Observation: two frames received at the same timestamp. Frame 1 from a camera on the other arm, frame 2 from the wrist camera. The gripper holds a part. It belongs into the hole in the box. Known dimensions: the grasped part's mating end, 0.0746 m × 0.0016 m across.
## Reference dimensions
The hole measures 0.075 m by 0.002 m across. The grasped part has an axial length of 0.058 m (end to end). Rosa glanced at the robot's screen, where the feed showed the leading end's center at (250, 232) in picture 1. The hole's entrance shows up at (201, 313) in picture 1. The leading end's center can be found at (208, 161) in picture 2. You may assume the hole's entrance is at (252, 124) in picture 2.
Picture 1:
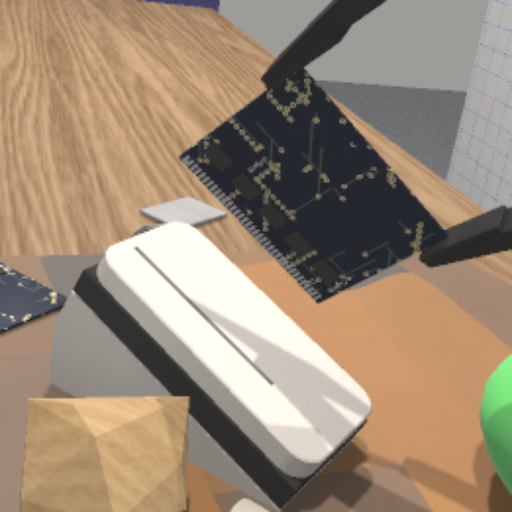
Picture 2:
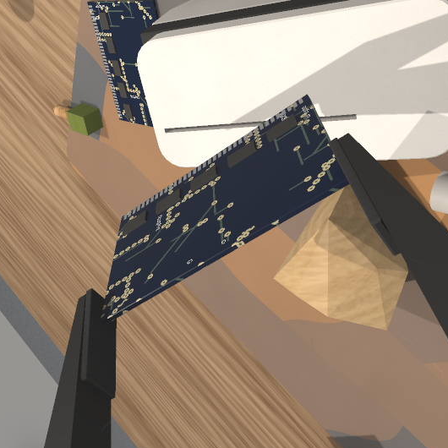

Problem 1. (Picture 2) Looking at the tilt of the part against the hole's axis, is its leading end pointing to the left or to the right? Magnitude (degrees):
Left, 20 degrees
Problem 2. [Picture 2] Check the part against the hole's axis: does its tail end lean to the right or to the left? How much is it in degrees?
Right, 20 degrees
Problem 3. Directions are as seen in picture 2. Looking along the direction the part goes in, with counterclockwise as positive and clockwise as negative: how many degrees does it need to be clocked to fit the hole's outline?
-24°
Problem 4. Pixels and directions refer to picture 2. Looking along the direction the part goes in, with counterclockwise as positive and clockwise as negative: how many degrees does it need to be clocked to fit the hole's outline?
-24°
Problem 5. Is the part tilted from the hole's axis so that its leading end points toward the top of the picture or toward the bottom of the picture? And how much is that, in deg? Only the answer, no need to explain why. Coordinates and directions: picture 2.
Down, 6 degrees
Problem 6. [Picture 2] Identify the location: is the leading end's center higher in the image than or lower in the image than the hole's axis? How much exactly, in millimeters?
Higher, 4 mm
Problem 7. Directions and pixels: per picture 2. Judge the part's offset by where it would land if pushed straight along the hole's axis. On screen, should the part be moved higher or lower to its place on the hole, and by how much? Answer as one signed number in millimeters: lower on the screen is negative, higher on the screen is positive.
-4 mm
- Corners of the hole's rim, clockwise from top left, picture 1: (135, 249), (139, 248), (271, 381), (268, 383)
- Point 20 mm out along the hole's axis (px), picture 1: (225, 277)
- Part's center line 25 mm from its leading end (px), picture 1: (301, 200)
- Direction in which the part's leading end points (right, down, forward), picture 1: [-0.68, 0.43, 0.59]
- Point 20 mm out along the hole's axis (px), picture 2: (236, 148)
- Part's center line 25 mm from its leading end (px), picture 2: (210, 196)
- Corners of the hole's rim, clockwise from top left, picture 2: (166, 128), (352, 114), (353, 119), (167, 132)
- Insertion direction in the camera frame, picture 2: [0.44, -0.56, 0.71]
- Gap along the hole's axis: 39 mm
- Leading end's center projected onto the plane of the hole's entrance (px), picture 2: (242, 113)
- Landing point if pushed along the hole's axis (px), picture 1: (203, 304)
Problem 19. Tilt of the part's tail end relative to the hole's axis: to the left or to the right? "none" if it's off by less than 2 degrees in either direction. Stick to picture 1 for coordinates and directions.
Right
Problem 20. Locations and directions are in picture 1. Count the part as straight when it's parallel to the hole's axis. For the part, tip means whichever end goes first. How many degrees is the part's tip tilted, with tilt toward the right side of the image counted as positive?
-20°
